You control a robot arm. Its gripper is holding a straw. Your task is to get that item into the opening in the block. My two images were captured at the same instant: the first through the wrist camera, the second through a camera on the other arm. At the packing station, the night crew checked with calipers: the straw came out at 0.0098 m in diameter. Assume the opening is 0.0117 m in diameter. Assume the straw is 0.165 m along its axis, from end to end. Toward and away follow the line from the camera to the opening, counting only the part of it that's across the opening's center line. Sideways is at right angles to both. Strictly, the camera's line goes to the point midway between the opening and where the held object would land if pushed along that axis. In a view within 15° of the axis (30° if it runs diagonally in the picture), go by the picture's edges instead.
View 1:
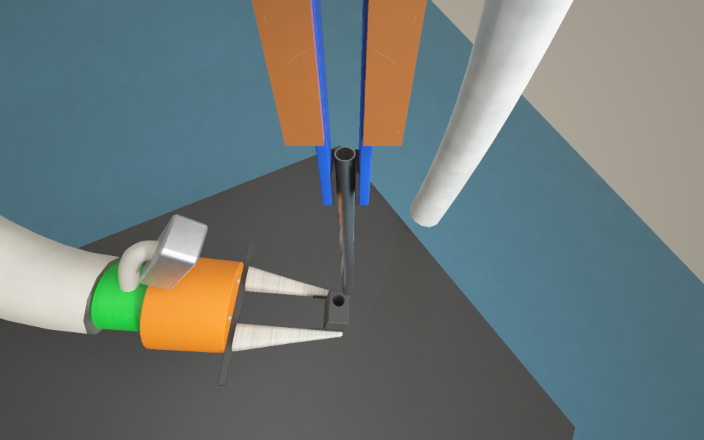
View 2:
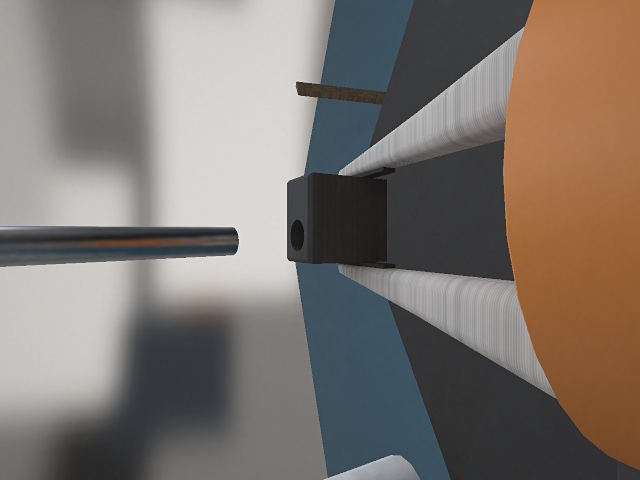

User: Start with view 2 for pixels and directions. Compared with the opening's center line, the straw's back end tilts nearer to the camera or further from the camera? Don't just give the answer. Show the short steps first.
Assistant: If it were straight, the straw would be seen about 75° from end-on
It's seen about 64° from end-on
Its back end leans 75 - 64 = 11° nearer to the camera, so its leading end points further from the camera
Answer: nearer
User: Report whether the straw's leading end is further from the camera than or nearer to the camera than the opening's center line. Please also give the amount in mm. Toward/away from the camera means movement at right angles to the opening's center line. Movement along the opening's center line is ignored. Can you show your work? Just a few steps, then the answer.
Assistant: View 2: leading end at (232, 241), opening at (297, 235)
View 1: leading end at (347, 290), opening at (338, 300)
Let g be the gap along the axis, d the offset away from view 2's camera, and s the offset downward in view 2
s ≈ 2.0 mm
In view 2 it looks 22.2 mm out along the axis: 0.91 g + 0.42 d = 22.2
In view 1 it looks 3.4 mm across the axis (right is positive): 0.92 d - 0.39 s = 3.4
Solving: g = 22.3 mm, d = 4.5 mm
Answer: 4.5 mm further
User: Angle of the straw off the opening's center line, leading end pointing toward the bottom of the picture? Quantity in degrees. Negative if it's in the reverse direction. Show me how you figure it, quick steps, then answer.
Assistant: Leading end at (232, 241)
50 mm back along its center line: (50, 245)
If it were straight, that would be at (52, 241)
The difference has a component of 3.4 px toward the bottom of the picture
At about 3.77 px/mm, that's 3.4 / 3.77 = 0.9 mm
Its back end leans asin(0.9 / 50) = 1° that way, so its leading end points toward the top of the picture
Answer: -1
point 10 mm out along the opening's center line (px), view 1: (340, 296)
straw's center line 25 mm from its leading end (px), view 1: (347, 278)
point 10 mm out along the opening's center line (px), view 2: (270, 235)
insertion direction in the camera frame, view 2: [0.88, 0.00, 0.48]
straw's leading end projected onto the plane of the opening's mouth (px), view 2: (291, 241)
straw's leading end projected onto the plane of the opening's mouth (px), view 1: (343, 298)
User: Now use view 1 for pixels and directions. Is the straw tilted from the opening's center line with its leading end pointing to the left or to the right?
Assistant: right
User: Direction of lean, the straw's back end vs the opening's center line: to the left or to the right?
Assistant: left
